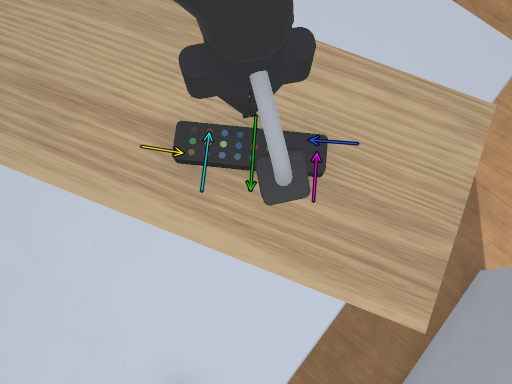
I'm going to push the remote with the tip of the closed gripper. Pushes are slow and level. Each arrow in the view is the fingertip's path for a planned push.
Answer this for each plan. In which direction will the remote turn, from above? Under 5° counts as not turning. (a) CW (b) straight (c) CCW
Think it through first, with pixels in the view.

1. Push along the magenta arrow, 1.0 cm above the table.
Center of mass: (250, 149)
Path: (313, 201) to (316, 153)
Looking along the push, its line passes 7.0 cm right of the center of mass.
Pushing on the right turns it counterclockwise.
Answer: c
